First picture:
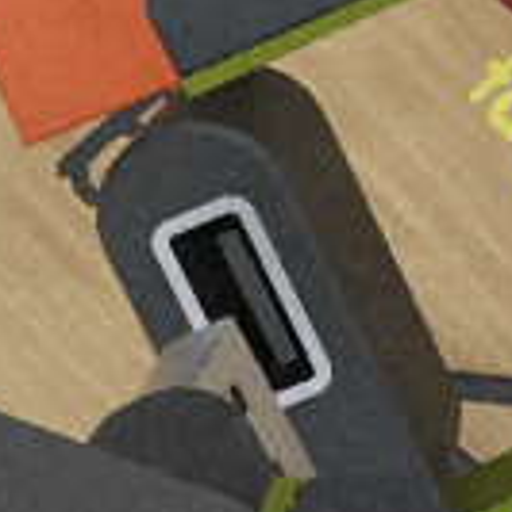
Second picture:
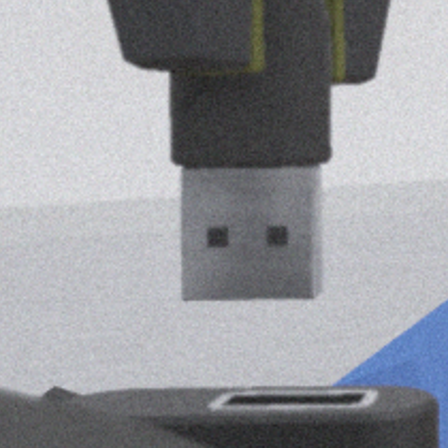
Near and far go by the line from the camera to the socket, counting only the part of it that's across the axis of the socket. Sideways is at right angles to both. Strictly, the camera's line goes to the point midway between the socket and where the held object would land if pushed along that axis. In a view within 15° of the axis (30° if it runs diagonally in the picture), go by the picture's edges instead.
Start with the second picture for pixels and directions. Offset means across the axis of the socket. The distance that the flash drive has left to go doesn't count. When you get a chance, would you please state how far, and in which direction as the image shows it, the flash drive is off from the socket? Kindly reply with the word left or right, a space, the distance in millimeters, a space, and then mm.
left 4 mm
